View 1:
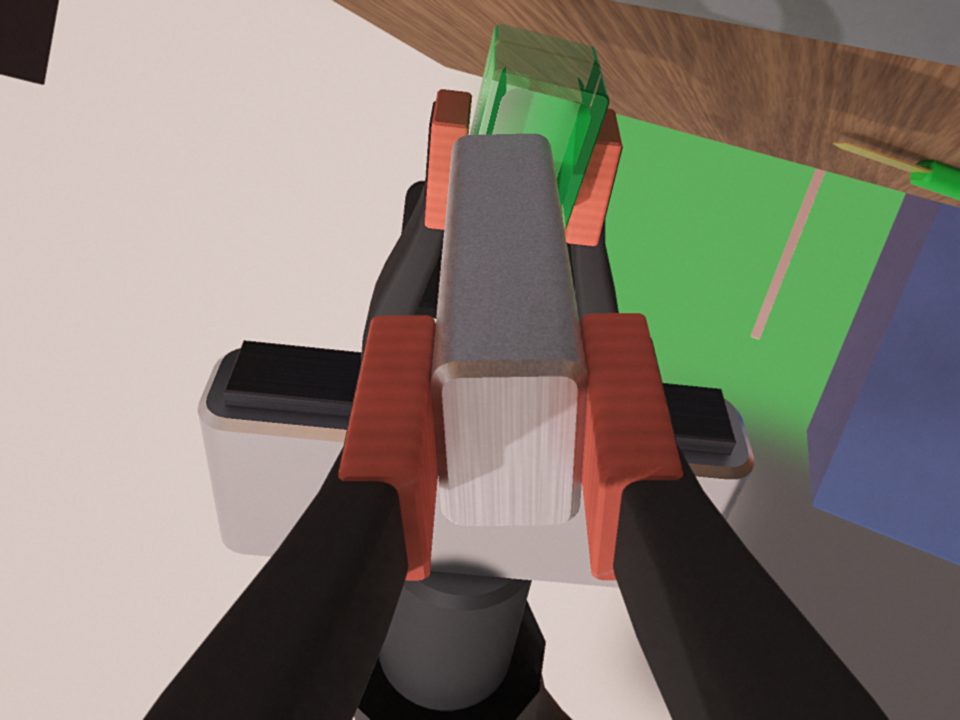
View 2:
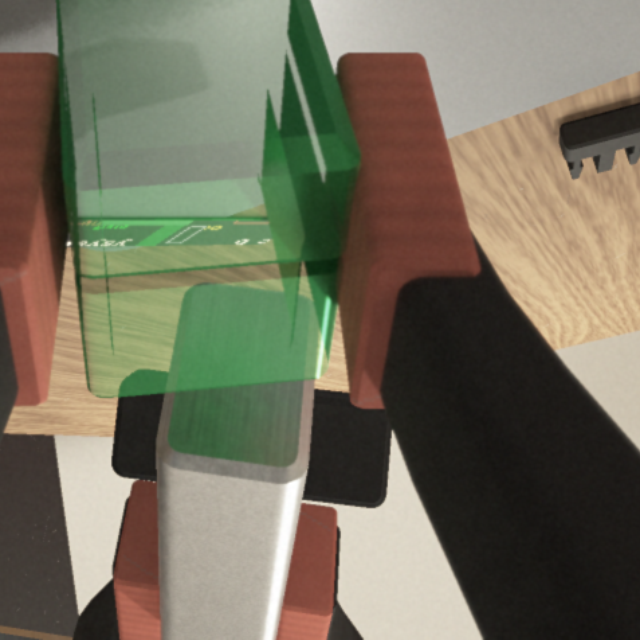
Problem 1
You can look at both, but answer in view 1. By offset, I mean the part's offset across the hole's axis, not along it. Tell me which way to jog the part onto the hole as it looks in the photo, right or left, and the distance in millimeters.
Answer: Right, 5.4 millimeters
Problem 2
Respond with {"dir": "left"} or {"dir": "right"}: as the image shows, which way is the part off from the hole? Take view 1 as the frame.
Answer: {"dir": "left"}
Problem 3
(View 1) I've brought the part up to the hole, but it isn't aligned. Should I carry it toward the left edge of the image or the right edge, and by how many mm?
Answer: The right edge, 5.4 mm
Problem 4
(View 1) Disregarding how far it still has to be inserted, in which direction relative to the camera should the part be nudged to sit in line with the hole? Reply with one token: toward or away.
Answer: away
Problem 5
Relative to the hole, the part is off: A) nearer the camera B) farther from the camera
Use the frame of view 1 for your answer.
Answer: A
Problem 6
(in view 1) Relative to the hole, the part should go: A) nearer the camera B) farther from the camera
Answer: B
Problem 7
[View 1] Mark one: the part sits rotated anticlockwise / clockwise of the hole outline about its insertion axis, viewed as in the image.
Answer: anticlockwise
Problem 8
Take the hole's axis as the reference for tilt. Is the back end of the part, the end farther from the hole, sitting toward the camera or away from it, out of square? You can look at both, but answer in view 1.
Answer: Toward the camera
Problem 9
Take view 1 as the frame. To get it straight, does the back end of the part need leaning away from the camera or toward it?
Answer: Away from the camera
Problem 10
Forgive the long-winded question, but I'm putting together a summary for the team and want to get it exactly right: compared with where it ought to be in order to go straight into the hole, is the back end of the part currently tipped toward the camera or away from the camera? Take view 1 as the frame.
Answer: Toward
